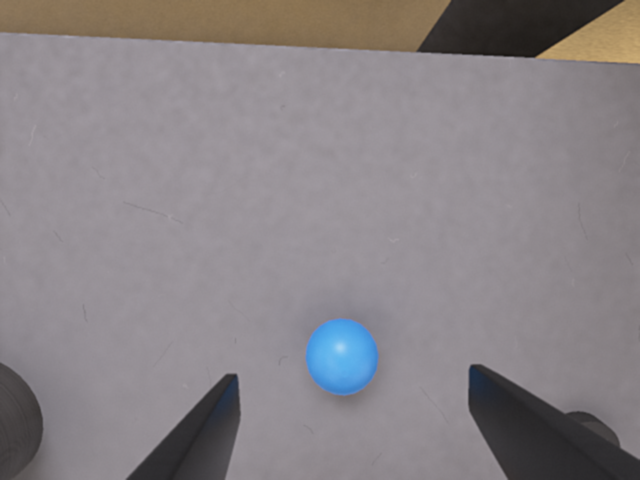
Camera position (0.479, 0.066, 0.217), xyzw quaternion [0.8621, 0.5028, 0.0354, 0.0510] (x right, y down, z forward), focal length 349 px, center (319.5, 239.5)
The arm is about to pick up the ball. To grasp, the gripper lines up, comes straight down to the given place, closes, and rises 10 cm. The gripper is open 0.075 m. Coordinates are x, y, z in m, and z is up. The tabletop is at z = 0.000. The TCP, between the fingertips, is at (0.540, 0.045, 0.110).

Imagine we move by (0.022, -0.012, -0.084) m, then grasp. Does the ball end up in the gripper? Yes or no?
Yes
